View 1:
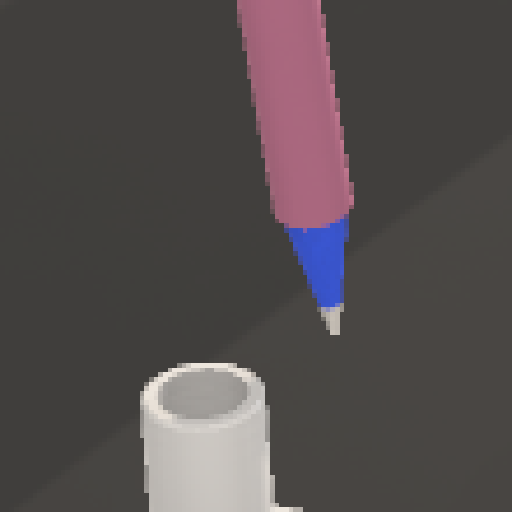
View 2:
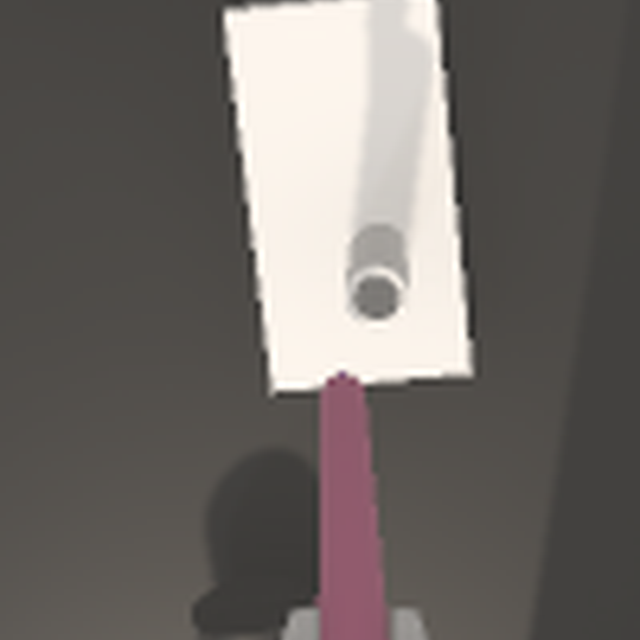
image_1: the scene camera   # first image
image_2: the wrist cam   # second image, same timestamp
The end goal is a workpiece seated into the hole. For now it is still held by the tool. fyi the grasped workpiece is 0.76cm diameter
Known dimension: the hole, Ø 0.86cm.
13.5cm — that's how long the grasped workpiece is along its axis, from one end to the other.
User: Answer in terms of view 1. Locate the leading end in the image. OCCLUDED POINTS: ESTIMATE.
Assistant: (335, 333)
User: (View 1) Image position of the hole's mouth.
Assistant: (202, 393)
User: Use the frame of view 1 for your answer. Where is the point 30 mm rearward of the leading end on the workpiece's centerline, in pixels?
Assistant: (290, 73)
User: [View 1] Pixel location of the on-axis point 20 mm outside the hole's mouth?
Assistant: (188, 212)
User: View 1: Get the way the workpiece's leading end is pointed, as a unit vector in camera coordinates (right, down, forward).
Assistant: [0.10, 0.85, 0.51]
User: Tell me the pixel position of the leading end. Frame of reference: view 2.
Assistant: (342, 371)
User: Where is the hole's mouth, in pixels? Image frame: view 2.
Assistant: (376, 297)
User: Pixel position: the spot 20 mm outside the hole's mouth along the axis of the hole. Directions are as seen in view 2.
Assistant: (375, 333)
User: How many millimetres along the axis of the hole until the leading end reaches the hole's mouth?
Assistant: 0 mm
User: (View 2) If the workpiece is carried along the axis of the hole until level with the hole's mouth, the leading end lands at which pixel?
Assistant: (342, 371)
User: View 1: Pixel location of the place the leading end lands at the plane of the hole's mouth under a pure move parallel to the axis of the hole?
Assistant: (335, 334)
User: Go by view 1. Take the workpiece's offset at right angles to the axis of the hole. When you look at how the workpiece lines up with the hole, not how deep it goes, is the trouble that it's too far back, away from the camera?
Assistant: Yes
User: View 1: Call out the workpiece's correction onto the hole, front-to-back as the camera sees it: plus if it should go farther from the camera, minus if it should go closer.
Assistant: -8 mm
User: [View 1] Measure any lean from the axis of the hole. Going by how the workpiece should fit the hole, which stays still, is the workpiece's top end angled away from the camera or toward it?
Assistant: The top end is angled 3.0 degrees toward the camera.
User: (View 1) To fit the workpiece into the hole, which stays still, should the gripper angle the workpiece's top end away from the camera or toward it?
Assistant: Angle the top end 3.0 degrees away from the camera.
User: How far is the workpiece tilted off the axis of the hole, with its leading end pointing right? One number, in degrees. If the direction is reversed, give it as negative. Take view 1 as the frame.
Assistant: 5.0
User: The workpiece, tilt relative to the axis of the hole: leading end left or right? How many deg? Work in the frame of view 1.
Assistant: right, 5.0°
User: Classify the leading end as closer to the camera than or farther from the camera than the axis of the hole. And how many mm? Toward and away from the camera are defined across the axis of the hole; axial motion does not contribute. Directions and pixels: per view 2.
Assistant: farther, 14 mm
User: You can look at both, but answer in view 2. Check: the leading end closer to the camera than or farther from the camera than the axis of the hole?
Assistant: farther
